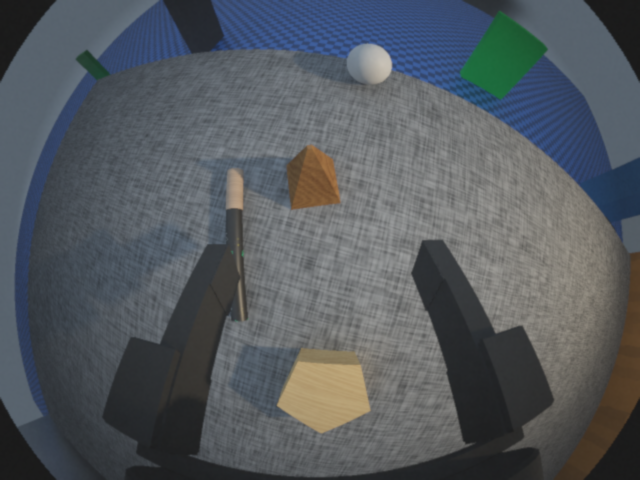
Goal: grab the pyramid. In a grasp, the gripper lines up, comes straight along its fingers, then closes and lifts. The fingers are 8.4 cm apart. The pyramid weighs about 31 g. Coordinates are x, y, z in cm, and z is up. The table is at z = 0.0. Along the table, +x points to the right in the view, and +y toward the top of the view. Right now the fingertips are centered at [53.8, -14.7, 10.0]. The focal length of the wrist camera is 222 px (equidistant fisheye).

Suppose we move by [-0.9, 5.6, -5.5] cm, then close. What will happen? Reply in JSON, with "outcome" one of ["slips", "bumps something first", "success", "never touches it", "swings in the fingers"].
{"outcome": "never touches it"}

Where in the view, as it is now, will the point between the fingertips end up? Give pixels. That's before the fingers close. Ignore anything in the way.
[311, 185]

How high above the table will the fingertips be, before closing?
4.4 cm

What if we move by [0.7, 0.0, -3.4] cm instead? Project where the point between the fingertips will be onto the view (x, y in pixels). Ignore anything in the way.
[337, 262]

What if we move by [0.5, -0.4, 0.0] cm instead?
[337, 270]

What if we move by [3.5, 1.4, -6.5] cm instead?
[370, 244]

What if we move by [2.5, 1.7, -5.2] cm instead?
[361, 238]

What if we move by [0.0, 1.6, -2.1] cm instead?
[325, 232]

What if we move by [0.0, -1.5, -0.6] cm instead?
[326, 292]

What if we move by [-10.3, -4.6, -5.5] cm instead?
[192, 319]

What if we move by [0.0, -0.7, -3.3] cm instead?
[325, 274]
